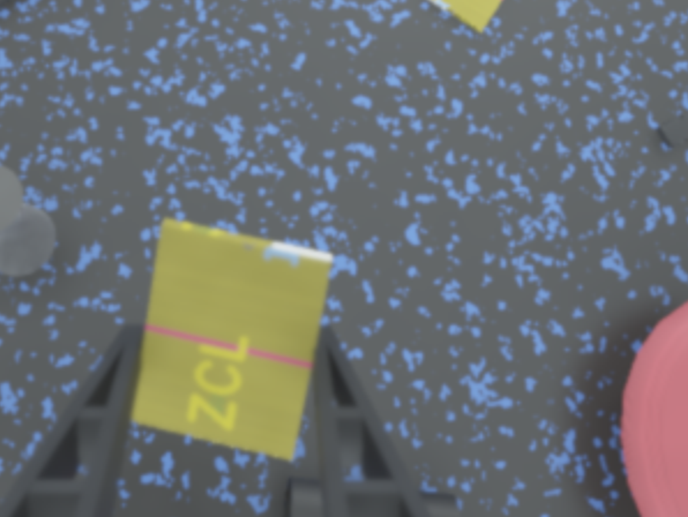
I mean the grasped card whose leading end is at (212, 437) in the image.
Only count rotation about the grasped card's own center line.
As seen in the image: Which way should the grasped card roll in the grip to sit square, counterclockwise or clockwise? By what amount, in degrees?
8 degrees counterclockwise
